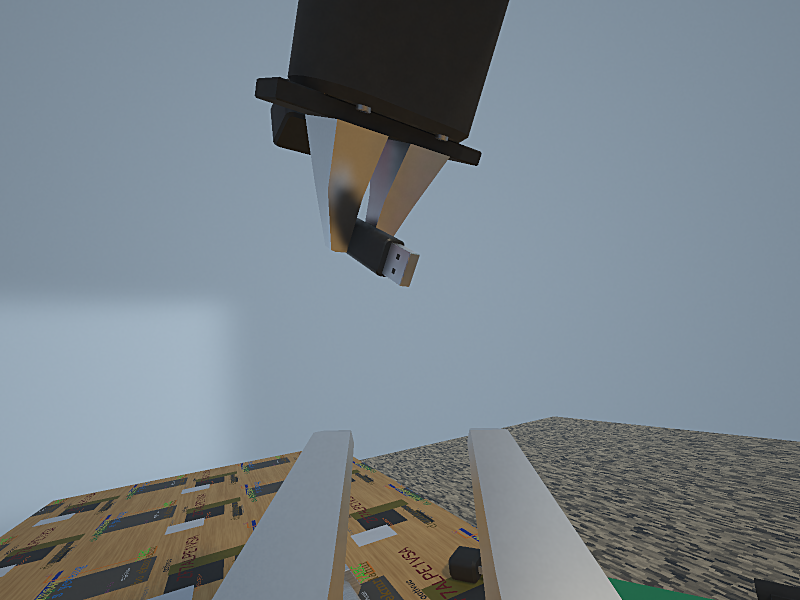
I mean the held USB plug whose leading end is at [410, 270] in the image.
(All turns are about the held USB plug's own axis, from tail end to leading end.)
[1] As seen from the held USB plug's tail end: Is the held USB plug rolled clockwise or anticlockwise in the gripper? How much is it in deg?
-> 4° anticlockwise
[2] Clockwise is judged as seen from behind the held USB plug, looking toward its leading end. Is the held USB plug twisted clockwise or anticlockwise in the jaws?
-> Anticlockwise
